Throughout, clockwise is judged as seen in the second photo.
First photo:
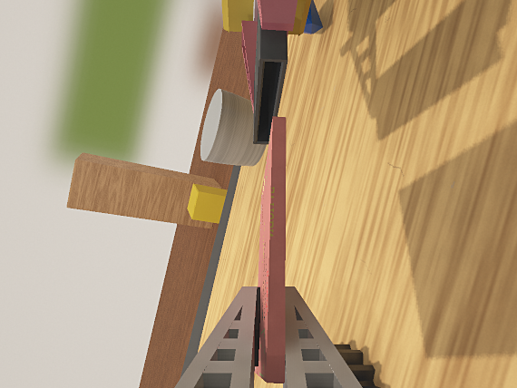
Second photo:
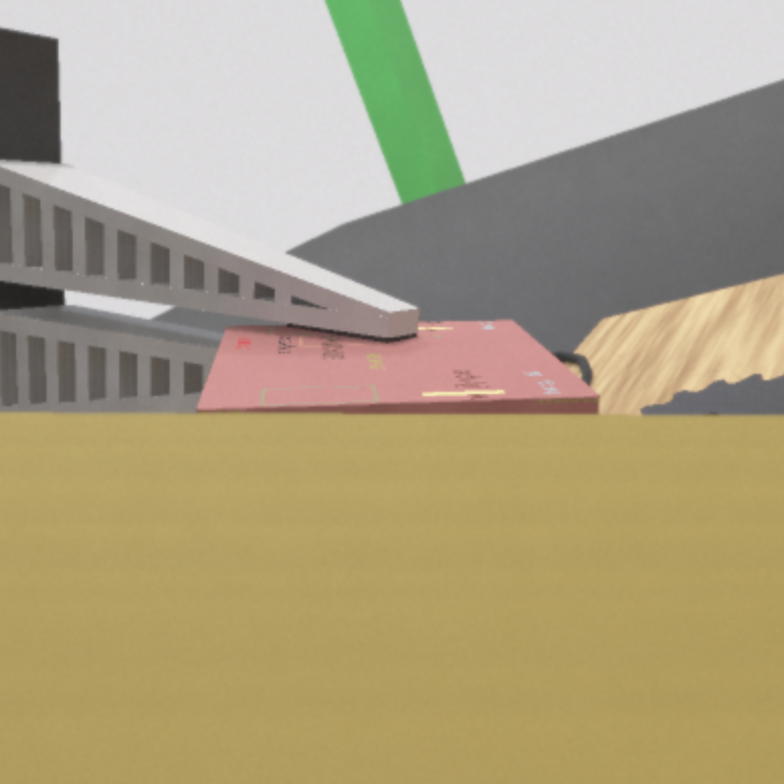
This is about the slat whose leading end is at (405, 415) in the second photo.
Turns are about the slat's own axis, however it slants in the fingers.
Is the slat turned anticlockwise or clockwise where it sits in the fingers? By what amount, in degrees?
anticlockwise, 4°
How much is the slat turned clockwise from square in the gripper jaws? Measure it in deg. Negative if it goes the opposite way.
-4
